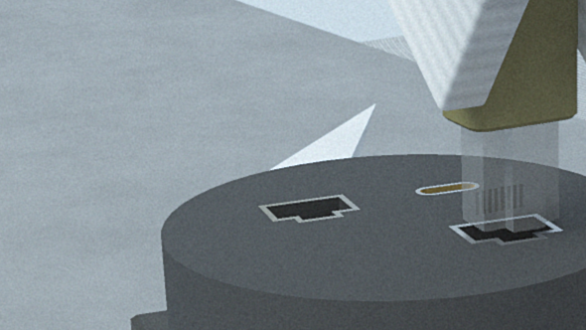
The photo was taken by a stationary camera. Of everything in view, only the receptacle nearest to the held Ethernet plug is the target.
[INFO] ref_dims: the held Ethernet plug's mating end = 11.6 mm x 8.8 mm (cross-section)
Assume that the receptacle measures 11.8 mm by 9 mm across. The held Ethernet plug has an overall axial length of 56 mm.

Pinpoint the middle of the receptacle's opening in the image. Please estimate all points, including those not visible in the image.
(505, 228)
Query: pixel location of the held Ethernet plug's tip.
(510, 220)
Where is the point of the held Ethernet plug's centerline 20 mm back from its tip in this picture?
(508, 82)
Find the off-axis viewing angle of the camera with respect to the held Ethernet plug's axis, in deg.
72.0°
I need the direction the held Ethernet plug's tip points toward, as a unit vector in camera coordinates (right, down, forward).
[0.08, 0.95, 0.30]
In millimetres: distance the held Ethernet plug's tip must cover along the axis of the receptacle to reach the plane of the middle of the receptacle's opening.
1.1 mm
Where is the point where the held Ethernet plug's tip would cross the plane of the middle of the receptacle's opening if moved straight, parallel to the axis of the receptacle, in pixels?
(510, 227)
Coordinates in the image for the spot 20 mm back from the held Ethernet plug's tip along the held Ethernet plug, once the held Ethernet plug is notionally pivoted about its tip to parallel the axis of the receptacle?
(508, 82)
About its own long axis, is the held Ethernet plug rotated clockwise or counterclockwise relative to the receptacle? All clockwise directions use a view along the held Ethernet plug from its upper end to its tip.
counterclockwise
